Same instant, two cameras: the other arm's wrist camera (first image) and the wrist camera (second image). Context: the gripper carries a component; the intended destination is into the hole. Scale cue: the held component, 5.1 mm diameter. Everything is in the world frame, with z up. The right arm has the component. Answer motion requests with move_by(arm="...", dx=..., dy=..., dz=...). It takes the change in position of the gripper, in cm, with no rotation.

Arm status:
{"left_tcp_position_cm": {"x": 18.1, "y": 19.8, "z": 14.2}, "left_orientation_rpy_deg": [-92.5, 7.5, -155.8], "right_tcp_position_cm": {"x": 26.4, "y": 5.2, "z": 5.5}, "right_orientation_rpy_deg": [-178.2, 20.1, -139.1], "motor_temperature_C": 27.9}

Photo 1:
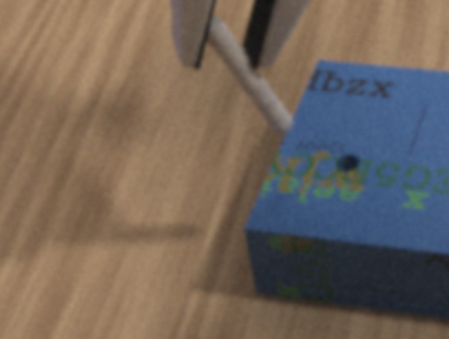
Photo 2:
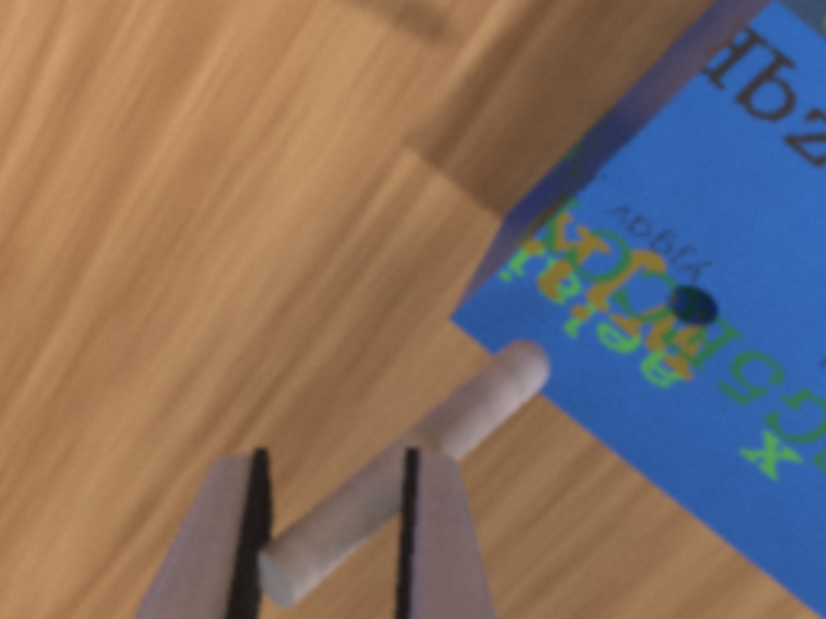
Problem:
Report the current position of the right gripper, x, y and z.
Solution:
{"x": 26.4, "y": 5.2, "z": 5.5}
